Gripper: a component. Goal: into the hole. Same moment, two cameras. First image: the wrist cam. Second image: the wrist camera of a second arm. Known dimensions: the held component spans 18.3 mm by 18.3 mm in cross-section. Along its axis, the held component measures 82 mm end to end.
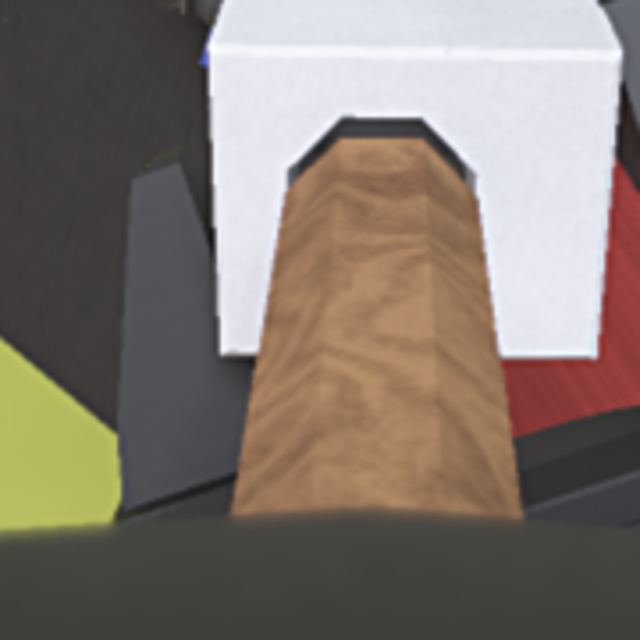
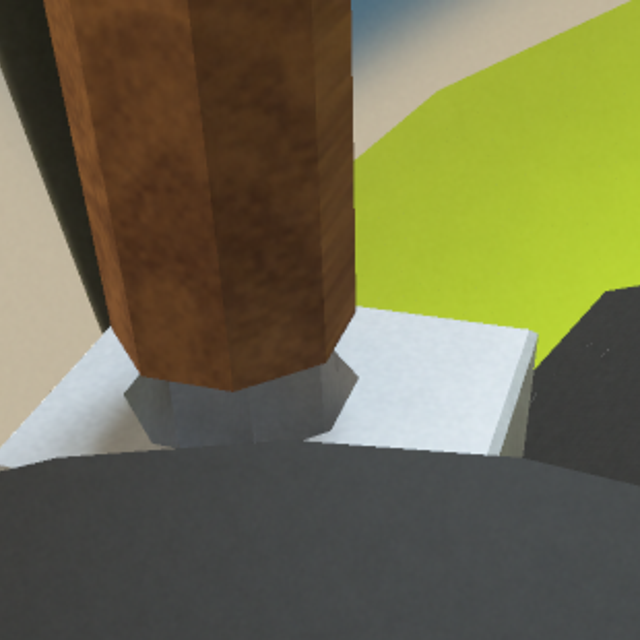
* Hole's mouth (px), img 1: (381, 211)
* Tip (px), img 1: (380, 233)
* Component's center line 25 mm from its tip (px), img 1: (379, 339)
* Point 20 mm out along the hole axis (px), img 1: (380, 287)
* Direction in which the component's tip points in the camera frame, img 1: [0.00, -0.52, 0.85]
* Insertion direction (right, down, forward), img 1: [0.00, -0.52, 0.85]
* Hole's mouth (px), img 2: (241, 385)
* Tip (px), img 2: (233, 320)
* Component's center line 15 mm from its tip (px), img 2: (213, 137)
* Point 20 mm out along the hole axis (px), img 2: (215, 156)
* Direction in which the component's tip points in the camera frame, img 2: [0.06, 0.75, 0.66]
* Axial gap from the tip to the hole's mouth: 6.4 mm
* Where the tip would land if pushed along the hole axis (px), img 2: (241, 385)
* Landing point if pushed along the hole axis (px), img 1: (381, 211)
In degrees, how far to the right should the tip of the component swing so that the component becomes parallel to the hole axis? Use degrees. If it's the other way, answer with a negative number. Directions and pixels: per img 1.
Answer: 0
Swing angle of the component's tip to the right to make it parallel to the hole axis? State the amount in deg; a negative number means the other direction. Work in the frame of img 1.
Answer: 0
